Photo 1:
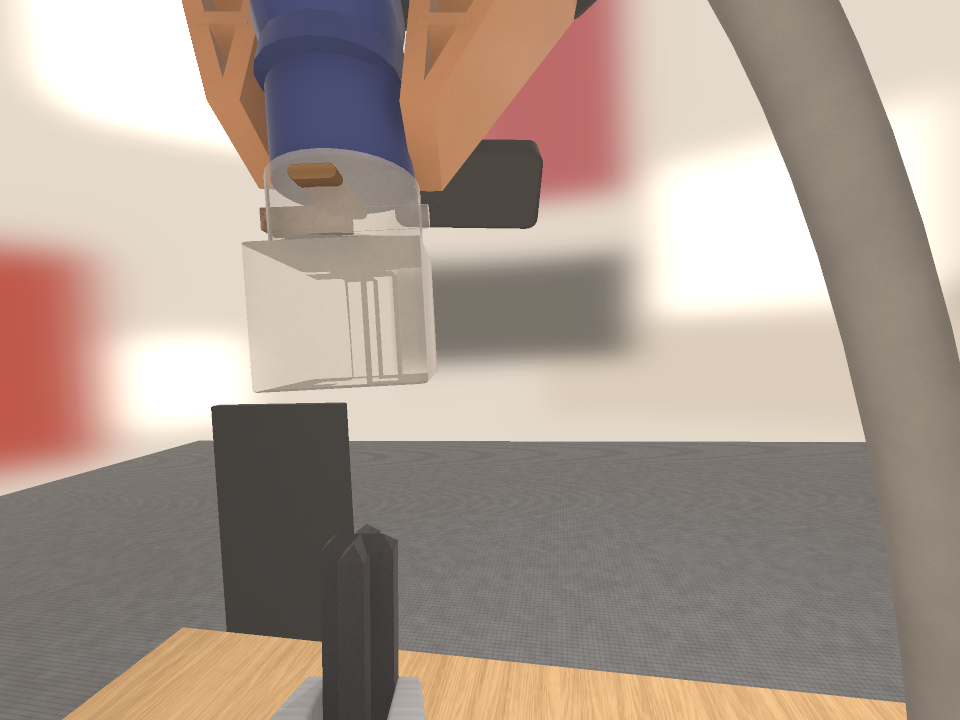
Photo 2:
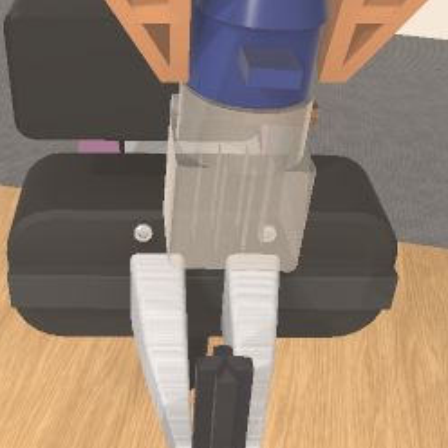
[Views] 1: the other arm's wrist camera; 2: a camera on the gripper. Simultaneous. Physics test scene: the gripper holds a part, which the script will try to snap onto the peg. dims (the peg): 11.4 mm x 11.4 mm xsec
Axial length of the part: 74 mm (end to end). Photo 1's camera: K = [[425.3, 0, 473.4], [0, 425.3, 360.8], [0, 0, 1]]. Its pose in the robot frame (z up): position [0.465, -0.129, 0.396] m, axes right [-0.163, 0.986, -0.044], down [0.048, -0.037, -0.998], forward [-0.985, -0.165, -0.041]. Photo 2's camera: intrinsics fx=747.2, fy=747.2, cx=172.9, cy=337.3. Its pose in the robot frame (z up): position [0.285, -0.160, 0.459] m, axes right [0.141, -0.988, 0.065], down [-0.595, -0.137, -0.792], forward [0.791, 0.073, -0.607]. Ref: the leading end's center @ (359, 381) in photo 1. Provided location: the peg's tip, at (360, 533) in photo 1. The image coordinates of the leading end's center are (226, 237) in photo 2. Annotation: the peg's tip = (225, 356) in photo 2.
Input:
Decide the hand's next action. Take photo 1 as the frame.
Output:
Swing the part's tail end 3° right, pivoting on its leading end. Move the part 4 mm away from the camera. Then slide it straight on.

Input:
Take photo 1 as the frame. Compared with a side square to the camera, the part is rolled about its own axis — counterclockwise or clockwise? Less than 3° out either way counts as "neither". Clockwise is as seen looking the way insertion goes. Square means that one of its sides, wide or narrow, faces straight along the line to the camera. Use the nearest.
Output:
Clockwise

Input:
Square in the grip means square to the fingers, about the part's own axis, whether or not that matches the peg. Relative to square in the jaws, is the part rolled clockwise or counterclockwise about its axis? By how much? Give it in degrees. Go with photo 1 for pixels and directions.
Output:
Counterclockwise, 3°
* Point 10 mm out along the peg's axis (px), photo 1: (359, 472)
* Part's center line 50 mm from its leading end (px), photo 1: (337, 39)
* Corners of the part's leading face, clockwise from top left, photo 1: (247, 393), (311, 379), (438, 372), (428, 383)
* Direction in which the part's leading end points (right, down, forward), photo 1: [0.05, 1.00, 0.04]
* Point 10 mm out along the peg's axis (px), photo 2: (228, 315)
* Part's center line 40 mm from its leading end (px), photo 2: (257, 4)
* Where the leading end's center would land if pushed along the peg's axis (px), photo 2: (218, 344)
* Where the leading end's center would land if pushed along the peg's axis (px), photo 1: (361, 544)

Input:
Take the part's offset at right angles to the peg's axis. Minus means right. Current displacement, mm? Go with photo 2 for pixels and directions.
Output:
2 mm

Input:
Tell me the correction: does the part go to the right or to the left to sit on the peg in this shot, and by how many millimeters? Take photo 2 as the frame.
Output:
To the right, 2 millimeters
